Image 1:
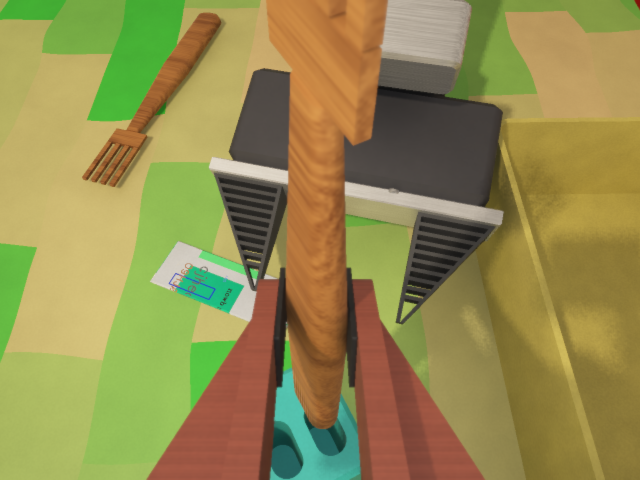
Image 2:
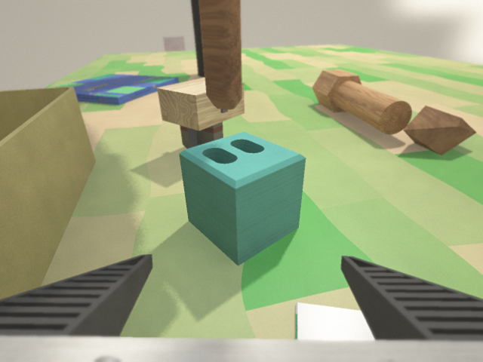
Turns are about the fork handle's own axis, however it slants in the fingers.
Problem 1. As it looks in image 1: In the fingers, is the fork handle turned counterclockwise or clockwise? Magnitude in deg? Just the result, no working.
28 deg counterclockwise
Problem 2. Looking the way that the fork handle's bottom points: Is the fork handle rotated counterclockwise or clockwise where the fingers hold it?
Counterclockwise
